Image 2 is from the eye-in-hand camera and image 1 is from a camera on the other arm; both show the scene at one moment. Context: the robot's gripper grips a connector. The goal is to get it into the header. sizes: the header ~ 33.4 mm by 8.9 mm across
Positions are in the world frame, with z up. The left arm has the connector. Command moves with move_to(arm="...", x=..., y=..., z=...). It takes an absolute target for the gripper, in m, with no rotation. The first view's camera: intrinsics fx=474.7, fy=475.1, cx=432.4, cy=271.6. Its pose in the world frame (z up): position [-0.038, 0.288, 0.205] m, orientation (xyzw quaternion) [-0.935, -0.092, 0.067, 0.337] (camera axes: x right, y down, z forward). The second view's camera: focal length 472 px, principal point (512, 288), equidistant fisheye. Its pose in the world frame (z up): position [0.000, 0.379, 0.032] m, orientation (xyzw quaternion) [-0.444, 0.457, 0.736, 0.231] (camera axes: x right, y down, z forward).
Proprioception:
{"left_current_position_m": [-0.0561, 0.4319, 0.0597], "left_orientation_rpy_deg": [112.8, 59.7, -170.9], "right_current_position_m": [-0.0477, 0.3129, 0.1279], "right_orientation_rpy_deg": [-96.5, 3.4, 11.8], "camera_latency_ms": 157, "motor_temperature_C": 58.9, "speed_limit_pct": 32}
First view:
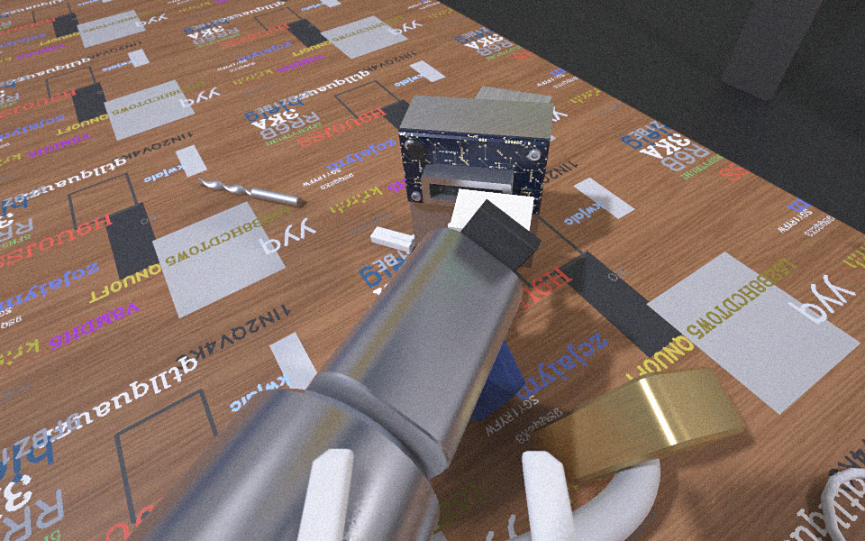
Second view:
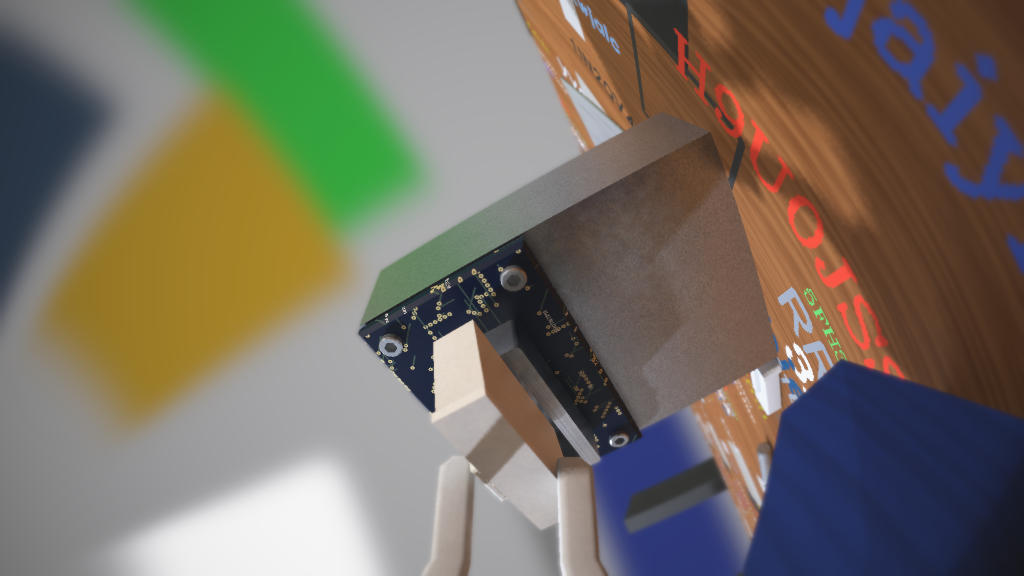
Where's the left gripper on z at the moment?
0.0597 m
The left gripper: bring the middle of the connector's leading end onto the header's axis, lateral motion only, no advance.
move_to(arm="left", x=-0.0702, y=0.4319, z=0.0596)
